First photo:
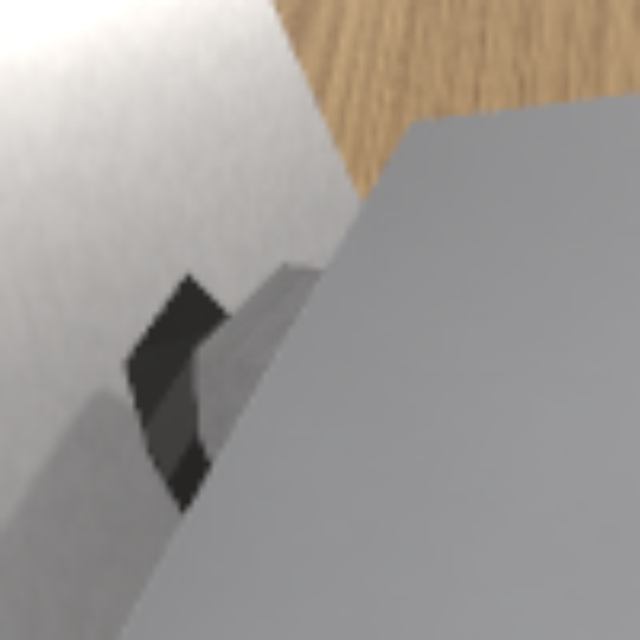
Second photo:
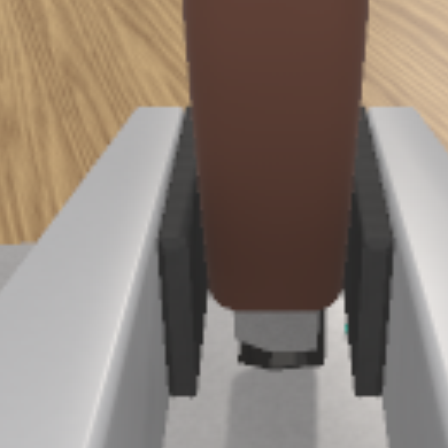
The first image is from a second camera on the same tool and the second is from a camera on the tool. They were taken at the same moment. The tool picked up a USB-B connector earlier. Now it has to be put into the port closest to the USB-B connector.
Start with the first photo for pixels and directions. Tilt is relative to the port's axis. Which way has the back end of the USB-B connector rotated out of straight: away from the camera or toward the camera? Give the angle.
Toward the camera, 8°
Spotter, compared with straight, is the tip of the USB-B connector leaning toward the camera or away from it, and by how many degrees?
Away from the camera, 8°
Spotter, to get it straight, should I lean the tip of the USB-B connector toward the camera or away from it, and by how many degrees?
Toward the camera, 8°
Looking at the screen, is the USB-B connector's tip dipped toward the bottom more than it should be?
No
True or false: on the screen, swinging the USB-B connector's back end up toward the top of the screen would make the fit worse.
False
